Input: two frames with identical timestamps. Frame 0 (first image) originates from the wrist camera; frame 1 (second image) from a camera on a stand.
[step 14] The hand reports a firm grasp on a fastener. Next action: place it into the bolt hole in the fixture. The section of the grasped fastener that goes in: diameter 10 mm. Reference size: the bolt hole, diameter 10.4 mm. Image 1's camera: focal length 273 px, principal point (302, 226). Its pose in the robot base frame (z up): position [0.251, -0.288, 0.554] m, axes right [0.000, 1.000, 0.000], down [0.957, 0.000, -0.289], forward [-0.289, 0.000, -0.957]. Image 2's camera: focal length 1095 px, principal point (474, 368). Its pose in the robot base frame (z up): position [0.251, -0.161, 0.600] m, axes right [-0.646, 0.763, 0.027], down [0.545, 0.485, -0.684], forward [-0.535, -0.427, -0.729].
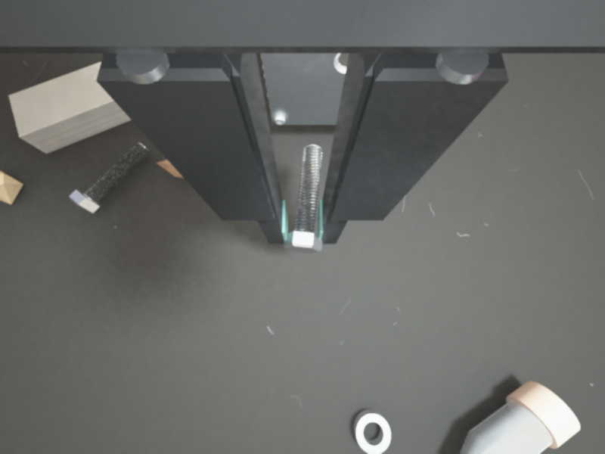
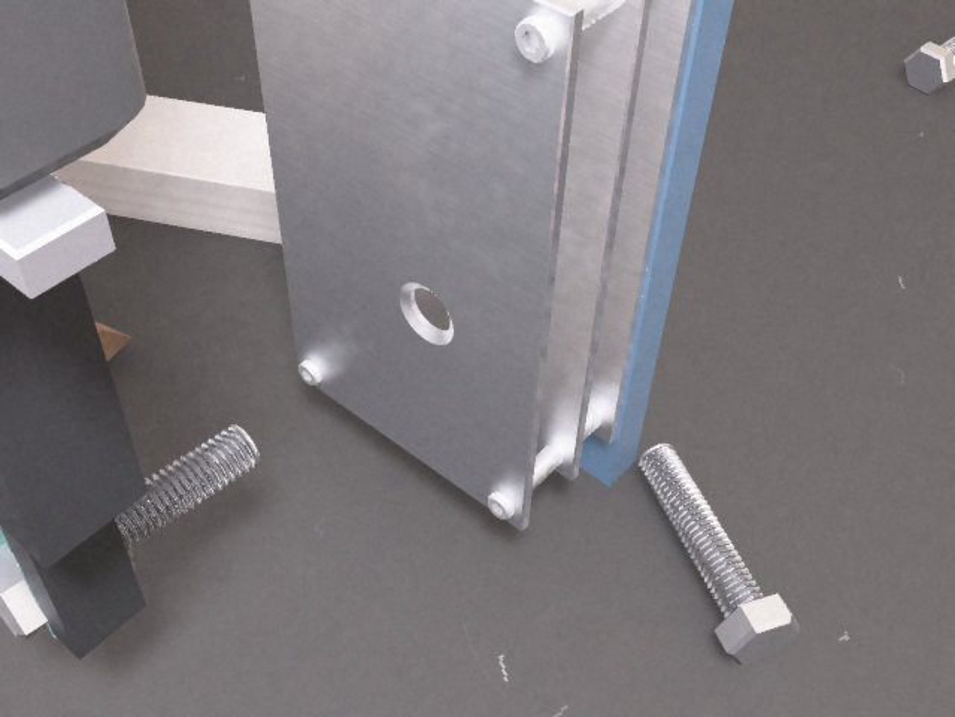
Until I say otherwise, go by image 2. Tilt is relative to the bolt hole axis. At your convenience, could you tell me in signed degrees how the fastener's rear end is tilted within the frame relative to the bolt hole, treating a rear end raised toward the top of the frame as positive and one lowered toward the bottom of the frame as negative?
+5°
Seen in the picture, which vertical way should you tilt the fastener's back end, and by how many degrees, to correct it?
Down, 5°
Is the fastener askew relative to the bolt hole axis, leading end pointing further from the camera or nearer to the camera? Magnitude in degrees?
Nearer, 4 degrees
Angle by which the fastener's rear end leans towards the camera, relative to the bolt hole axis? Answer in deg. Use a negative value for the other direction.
-4
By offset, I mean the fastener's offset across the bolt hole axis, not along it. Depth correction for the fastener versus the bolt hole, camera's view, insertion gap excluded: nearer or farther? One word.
nearer
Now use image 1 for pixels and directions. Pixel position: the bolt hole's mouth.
(348, 61)
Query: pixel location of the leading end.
(313, 149)
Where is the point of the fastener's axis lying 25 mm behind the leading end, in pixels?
(308, 193)
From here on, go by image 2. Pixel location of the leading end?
(246, 444)
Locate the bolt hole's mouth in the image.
(425, 314)
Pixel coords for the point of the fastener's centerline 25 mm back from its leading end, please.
(137, 514)
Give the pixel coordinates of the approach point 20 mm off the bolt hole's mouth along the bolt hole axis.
(354, 369)
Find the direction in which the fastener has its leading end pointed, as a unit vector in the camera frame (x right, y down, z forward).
[0.72, -0.49, 0.48]
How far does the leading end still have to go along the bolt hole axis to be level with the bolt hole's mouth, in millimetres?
35.2 mm
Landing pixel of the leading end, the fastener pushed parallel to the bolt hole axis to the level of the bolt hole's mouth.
(368, 349)
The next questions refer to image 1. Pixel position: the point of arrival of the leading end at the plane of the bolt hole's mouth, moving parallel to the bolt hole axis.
(312, 94)
